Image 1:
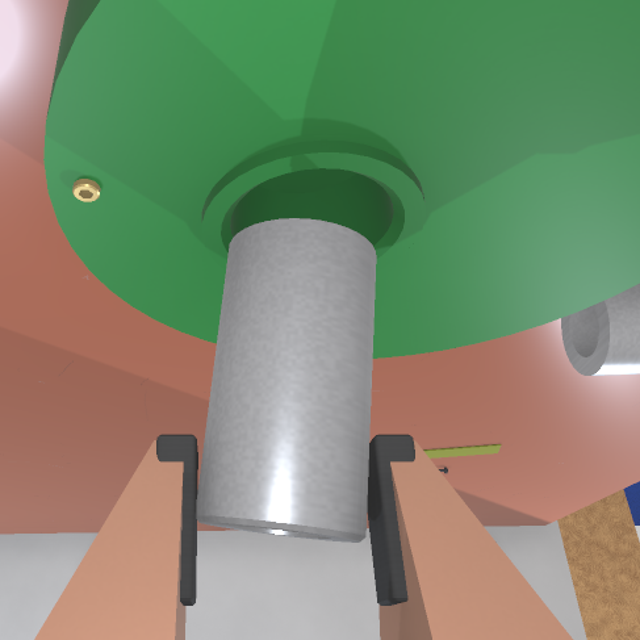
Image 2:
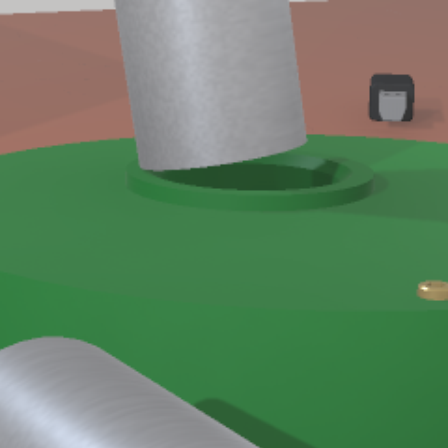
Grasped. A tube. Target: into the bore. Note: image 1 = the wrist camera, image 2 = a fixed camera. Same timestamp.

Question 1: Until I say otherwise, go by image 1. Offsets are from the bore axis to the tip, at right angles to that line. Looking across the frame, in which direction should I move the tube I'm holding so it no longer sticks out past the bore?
To the right.

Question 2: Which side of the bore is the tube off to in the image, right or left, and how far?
Left, 2.5 mm

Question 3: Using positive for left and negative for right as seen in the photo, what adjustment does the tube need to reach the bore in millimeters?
-2.5 mm

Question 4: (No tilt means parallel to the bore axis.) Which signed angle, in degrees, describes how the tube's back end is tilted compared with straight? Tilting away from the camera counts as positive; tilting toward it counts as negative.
+7°

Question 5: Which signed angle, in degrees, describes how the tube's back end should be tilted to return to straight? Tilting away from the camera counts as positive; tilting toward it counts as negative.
-7°

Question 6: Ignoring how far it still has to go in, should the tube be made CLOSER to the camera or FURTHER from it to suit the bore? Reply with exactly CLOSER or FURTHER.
CLOSER

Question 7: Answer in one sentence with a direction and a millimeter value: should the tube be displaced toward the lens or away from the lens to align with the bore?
It should be displaced 4.3 mm toward the lens.

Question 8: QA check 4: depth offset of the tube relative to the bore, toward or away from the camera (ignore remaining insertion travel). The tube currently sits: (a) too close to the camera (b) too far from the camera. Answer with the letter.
b

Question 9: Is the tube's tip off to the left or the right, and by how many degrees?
The right, 8°

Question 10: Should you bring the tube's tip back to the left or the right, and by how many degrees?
The left, 8°
